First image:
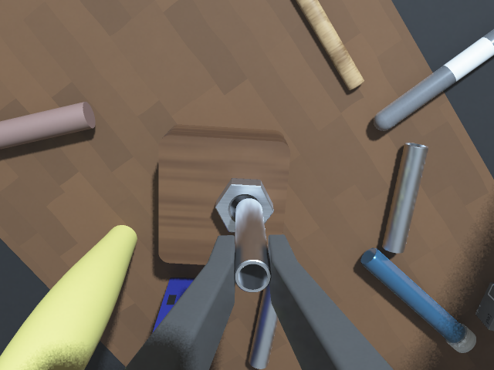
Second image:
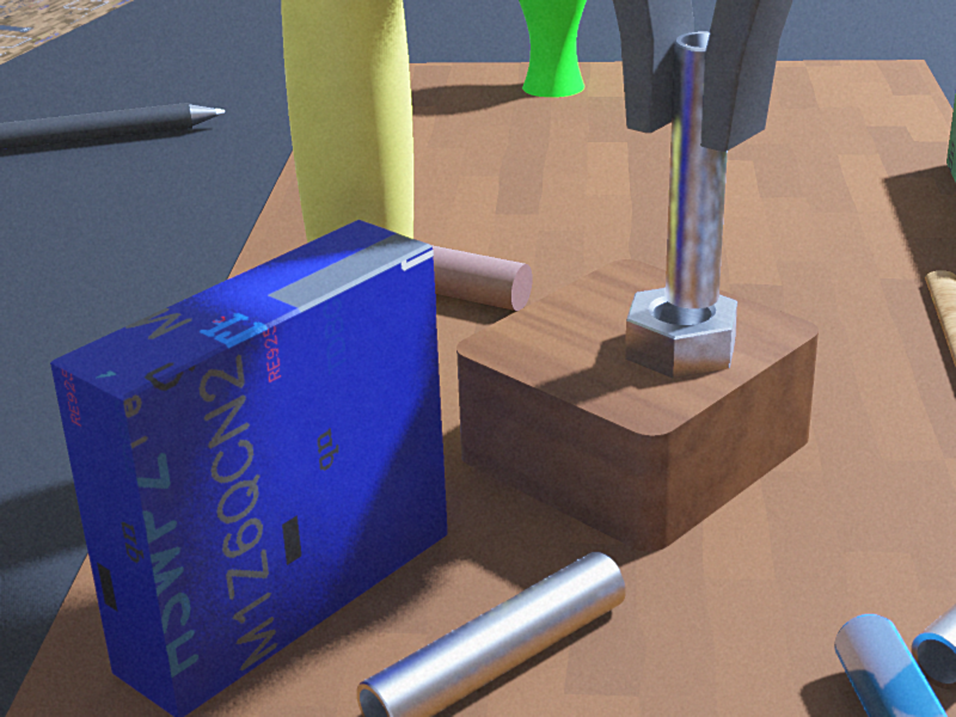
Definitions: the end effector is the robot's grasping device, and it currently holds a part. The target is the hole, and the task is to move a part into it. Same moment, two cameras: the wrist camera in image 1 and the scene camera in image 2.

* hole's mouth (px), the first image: x=244, y=209
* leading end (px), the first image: x=249, y=210
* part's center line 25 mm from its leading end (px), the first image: x=250, y=236
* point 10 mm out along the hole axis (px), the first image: x=244, y=218
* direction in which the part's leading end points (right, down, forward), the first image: [-0.01, -0.31, 0.95]
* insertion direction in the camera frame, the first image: [0.00, -0.30, 0.95]
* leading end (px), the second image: x=691, y=296
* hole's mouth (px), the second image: x=682, y=309
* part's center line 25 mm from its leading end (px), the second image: x=697, y=184
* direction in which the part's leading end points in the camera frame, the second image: [0.03, 0.86, 0.50]
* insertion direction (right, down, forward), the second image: [0.03, 0.87, 0.49]
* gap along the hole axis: 0.0033 m
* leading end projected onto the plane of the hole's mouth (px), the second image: x=691, y=310
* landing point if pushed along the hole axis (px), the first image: x=248, y=208
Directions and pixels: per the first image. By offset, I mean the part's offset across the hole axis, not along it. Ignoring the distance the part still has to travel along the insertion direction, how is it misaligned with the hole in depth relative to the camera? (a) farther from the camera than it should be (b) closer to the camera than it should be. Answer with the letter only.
b
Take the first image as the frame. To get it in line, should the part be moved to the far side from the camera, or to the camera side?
To the far side from the camera, 0.7 mm.
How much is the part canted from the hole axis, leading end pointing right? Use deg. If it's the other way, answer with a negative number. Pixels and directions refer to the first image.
-1
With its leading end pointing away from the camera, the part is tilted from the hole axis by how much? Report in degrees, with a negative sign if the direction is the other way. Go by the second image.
1
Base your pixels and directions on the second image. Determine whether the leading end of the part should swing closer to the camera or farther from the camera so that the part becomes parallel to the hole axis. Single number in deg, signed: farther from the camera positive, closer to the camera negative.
-1
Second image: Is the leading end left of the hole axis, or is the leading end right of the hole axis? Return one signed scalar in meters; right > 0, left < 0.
0.0019
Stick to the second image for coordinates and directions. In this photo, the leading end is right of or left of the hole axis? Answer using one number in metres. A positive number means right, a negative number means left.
0.0019
